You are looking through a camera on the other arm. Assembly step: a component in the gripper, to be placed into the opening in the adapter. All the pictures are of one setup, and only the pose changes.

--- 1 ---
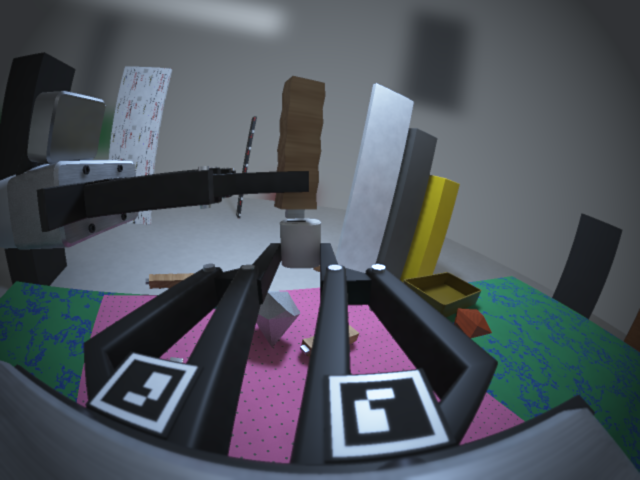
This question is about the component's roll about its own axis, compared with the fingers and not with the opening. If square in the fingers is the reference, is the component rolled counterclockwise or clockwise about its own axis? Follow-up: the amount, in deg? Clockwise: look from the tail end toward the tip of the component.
19.0° counterclockwise
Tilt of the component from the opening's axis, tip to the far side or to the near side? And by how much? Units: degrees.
1.0° to the near side
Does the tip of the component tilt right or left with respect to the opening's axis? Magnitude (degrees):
4.2° left
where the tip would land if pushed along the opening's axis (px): (294, 220)
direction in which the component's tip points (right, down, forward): [-0.07, 0.97, 0.23]

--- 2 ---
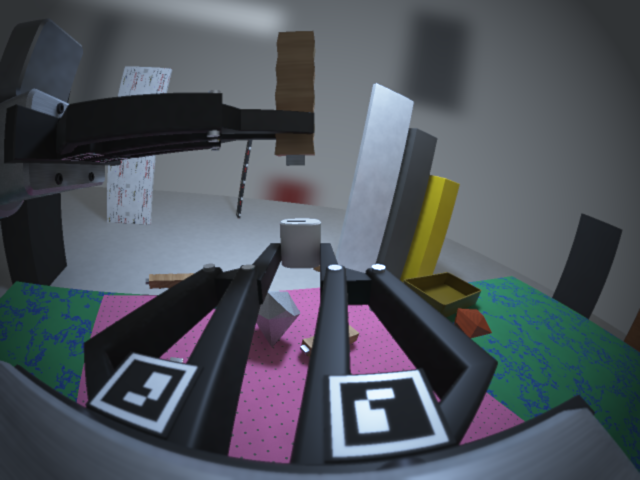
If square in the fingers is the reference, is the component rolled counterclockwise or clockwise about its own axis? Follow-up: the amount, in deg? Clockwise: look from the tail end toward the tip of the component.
22.0° clockwise
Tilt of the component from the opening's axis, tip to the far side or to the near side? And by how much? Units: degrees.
0.1° to the far side
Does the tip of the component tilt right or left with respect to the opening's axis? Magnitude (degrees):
0.0°
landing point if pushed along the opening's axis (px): (296, 221)
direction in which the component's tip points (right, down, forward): [0.00, 0.97, 0.26]

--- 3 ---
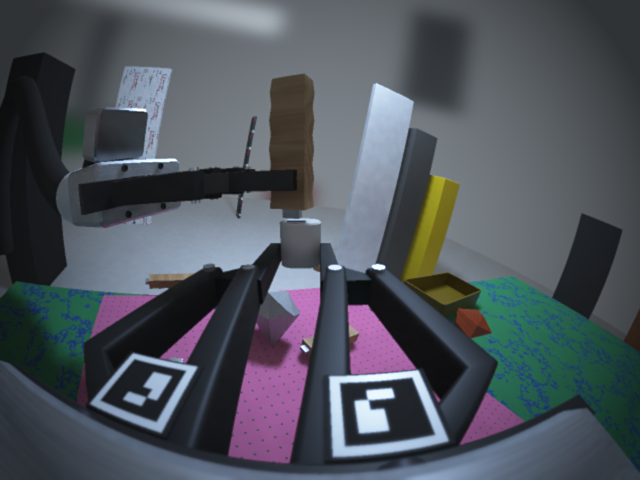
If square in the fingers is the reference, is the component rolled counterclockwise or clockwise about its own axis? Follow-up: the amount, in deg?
5.9° clockwise
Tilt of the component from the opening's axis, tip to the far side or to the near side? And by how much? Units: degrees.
0.1° to the far side
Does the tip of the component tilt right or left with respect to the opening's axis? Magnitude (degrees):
0.3° left
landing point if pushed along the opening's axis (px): (292, 221)
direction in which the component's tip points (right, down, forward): [-0.01, 0.97, 0.26]
